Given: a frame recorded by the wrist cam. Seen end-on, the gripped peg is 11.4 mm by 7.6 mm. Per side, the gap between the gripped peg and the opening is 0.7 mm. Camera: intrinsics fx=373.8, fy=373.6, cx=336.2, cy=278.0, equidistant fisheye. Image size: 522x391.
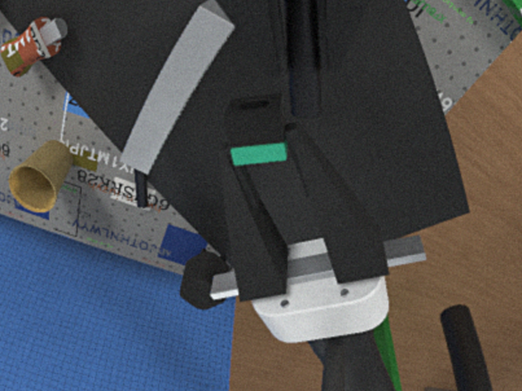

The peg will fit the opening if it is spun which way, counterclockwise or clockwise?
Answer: counterclockwise
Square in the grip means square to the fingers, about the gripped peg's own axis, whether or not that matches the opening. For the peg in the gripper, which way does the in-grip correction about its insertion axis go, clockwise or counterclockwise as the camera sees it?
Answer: counterclockwise
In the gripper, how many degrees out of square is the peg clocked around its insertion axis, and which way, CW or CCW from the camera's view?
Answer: 22° CW
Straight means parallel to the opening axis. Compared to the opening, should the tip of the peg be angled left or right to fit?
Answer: Right.
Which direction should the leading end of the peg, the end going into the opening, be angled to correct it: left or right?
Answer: right
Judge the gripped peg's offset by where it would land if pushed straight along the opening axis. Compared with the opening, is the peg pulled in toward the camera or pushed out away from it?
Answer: Pulled in
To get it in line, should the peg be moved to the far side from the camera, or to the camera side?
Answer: To the far side from the camera, 19.6 mm.
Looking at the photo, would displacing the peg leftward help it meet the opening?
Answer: Yes
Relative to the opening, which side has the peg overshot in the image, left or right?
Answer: Right
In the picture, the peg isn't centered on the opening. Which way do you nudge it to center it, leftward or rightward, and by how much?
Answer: Leftward, 19.3 mm
